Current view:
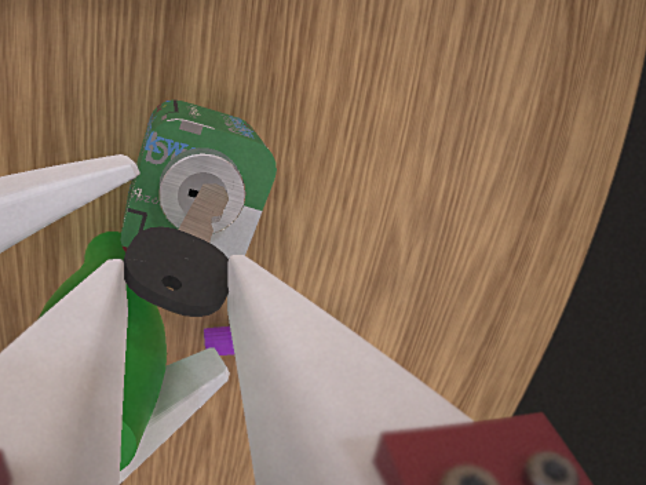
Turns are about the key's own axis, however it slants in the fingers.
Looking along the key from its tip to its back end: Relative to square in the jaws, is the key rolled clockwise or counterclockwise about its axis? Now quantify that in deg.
Counterclockwise, 19°
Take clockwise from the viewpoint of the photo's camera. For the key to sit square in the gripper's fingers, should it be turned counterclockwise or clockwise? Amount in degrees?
Counterclockwise, 19°
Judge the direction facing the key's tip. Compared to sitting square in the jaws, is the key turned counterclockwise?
Yes
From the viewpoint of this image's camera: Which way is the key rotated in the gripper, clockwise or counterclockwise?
Clockwise
